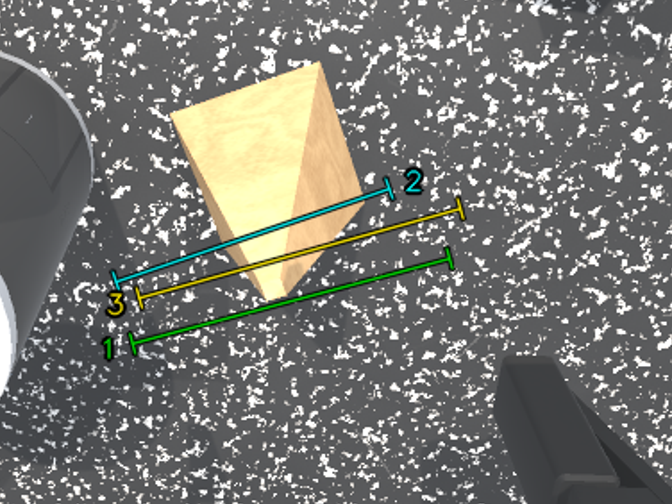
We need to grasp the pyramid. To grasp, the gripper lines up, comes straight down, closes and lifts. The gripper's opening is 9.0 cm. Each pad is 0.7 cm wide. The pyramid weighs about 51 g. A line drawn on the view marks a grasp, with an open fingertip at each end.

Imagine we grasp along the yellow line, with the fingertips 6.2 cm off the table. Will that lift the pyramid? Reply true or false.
true
